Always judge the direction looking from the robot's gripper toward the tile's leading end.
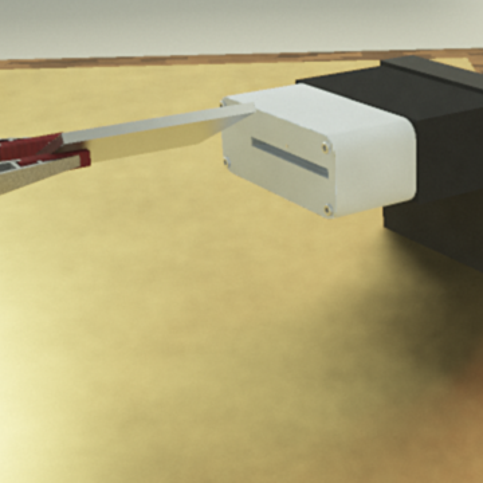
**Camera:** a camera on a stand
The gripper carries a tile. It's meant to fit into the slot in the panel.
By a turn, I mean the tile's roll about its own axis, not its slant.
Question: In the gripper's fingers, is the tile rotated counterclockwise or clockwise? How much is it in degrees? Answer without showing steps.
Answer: Counterclockwise, 29°
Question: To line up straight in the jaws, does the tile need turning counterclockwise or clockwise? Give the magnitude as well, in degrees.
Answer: Clockwise, 29°
